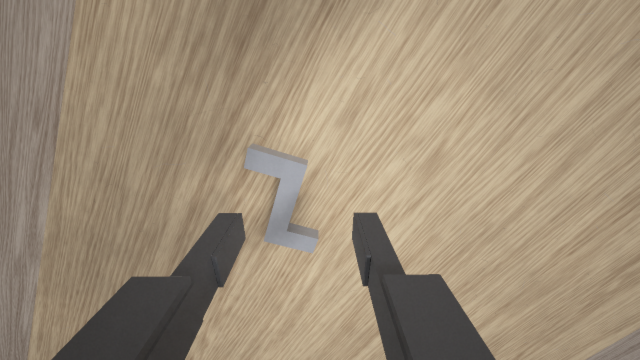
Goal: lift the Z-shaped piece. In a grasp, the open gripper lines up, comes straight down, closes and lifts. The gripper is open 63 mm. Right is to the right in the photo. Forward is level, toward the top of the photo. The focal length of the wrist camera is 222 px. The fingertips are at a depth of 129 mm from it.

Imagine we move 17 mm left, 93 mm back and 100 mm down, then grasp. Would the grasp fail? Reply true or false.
true

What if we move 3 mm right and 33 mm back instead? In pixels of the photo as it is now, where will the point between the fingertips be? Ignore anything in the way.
(304, 268)

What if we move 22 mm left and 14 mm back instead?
(262, 244)
